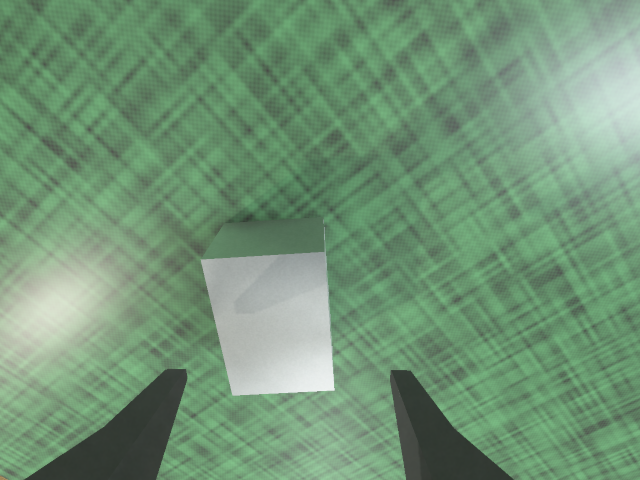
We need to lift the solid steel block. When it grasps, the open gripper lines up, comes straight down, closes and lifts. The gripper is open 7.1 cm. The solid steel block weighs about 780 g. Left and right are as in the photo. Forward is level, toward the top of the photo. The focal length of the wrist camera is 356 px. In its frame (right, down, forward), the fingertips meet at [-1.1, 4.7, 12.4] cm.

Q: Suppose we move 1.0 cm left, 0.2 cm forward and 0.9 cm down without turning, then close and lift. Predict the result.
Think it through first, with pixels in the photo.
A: Open fingertips: [167, 349] and [359, 350]
Their height above the table: 4.3 cm
Way in: clear.
Between the pads: nothing. They close 0.9 cm short of it.
Answer: The fingers miss it, and close on air.
